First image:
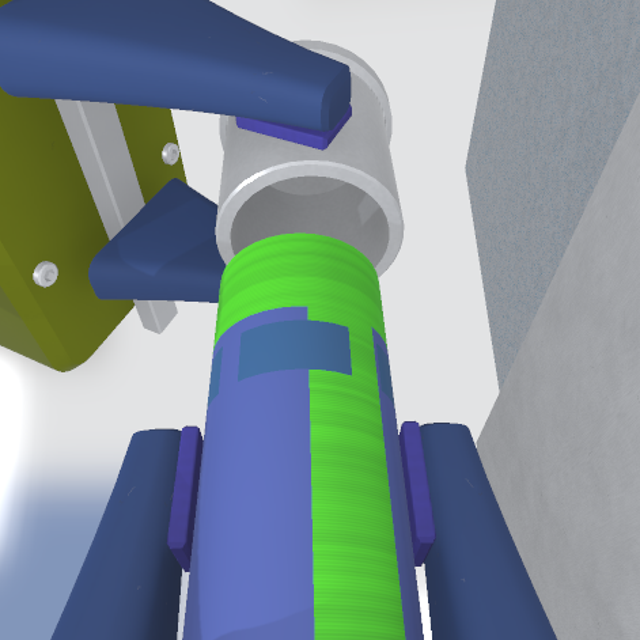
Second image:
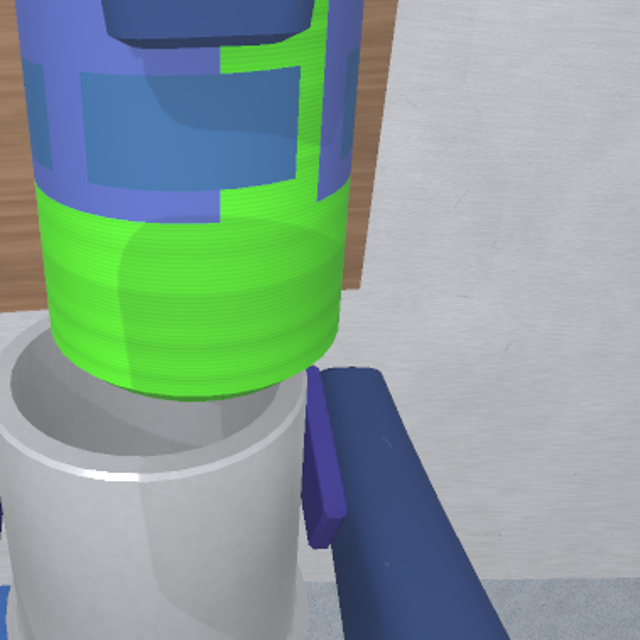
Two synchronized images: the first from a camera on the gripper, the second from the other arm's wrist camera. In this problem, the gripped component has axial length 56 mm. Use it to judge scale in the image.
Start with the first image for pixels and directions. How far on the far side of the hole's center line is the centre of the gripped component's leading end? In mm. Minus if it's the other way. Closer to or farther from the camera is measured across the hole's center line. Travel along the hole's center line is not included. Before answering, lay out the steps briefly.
The first image: tip at (299, 282), hole at (310, 241)
The second image: tip at (193, 329), hole at (145, 365)
Let g be the gap along the axis, d the offset away from the first image's camera, and s the offset to the right in the first image
s ≈ -1.8 mm
In the first image it looks 6.6 mm out along the axis: 0.68 g + 0.73 d + 0.01 s = 6.6
In the second image it looks 4.4 mm across the axis (right is positive): 1.0 d + 0.02 s = 4.4
Solving: g = 5.0 mm, d = 4.4 mm
Final answer: +4.4
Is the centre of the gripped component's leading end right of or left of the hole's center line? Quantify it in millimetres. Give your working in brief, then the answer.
Tip at (299, 282), hole at (310, 241)
Gap along the axis ≈ 4.8 mm
Pushed straight in, it lands at (299, 261)
Its miss has a component of 11.2 px left
Scale that way ≈ 6.13 px/mm
Offset = 11.2 / 6.13 = 1.8 mm
Final answer: Left, 1.8 mm
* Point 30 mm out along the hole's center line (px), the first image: (316, 403)
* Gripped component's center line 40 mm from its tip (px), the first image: (302, 533)
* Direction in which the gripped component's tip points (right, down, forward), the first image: [-0.02, -0.78, 0.62]
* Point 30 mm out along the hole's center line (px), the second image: (129, 41)
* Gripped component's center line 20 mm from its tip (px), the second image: (189, 109)
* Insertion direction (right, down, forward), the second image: [0.04, 0.92, 0.40]
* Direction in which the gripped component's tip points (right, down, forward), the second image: [0.04, 0.91, 0.40]
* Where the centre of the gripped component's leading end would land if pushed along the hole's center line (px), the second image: (194, 374)
